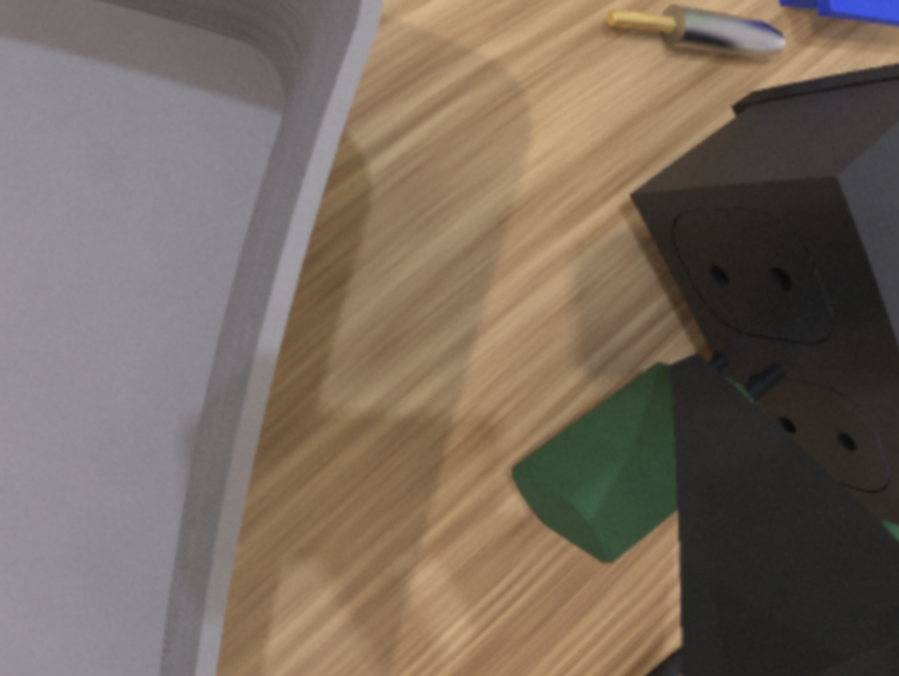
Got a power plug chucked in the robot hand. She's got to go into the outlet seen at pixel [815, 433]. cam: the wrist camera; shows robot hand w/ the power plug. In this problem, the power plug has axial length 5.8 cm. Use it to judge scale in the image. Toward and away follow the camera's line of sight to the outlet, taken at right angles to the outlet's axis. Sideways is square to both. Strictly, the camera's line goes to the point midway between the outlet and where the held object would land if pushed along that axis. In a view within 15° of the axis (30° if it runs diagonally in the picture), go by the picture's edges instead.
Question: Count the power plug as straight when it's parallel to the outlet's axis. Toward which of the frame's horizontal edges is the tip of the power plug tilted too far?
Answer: Toward the bottom edge

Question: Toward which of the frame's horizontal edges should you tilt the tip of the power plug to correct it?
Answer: Toward the top edge

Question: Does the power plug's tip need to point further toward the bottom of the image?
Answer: No

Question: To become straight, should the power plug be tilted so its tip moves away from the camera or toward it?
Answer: It should be tilted so its tip moves toward the camera.

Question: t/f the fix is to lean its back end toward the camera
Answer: false

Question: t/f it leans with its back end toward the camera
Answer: true

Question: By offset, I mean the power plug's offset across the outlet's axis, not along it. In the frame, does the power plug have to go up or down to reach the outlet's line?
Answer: It has to go down in the frame.

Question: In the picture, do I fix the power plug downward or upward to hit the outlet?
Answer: Fix it downward in the picture.
